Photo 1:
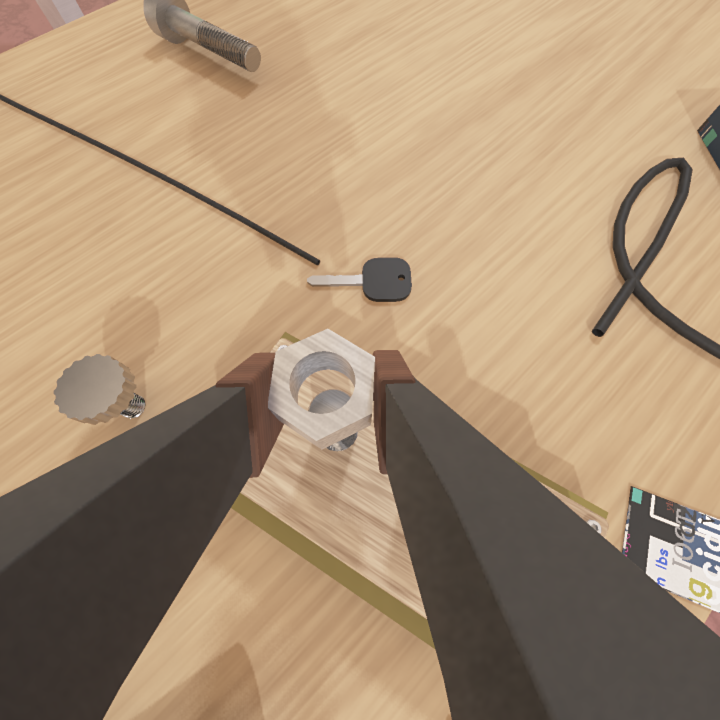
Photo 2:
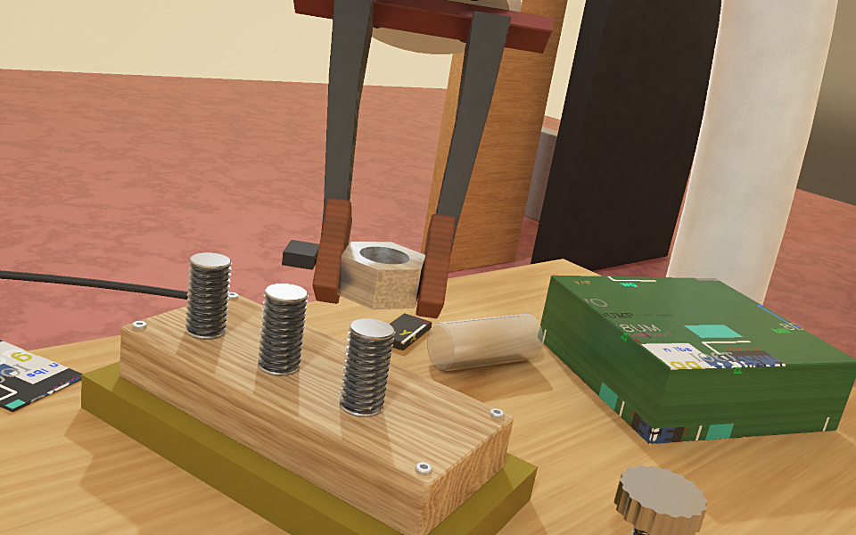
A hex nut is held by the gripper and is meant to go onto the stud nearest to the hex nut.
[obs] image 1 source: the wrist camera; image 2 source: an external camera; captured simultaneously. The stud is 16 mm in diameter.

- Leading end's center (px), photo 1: [327, 396]
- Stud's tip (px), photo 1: [332, 411]
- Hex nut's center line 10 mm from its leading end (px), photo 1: [323, 385]
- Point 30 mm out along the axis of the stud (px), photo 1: [323, 380]
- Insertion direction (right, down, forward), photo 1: [0.00, 0.37, 0.93]
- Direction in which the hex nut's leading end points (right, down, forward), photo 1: [0.00, 0.37, 0.93]
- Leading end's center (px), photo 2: [379, 293]
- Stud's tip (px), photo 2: [372, 327]
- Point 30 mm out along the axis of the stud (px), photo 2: [384, 243]
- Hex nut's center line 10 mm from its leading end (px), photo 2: [383, 265]
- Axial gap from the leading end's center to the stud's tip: 12.9 mm
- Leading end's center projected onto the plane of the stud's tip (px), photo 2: [373, 329]
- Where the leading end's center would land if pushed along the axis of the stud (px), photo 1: [330, 408]

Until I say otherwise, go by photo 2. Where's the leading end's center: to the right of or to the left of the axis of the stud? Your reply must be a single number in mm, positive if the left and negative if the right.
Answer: -0.6

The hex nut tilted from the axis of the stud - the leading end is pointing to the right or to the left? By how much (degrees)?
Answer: 0.0°

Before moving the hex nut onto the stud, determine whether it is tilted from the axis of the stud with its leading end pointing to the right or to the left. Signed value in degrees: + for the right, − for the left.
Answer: 0.0

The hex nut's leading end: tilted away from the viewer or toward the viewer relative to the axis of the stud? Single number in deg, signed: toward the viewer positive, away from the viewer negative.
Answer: 0.0

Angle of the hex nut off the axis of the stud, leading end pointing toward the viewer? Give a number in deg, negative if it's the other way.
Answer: 0.0

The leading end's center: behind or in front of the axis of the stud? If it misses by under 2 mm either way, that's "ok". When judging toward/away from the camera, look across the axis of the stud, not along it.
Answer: ok
